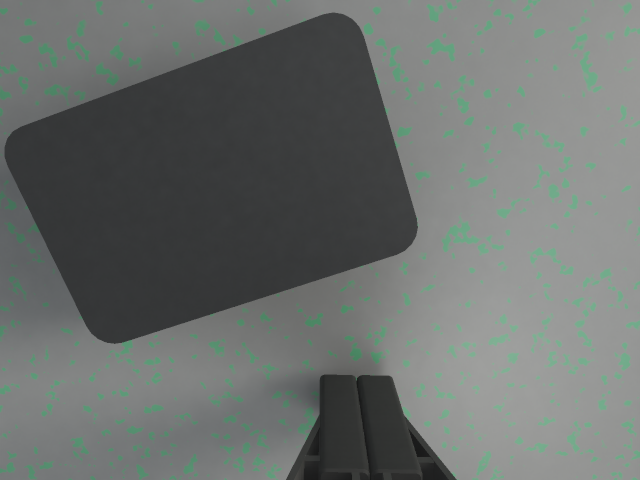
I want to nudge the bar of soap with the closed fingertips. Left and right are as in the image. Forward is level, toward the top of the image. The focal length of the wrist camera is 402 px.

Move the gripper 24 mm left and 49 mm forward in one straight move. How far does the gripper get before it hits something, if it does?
About 35 mm
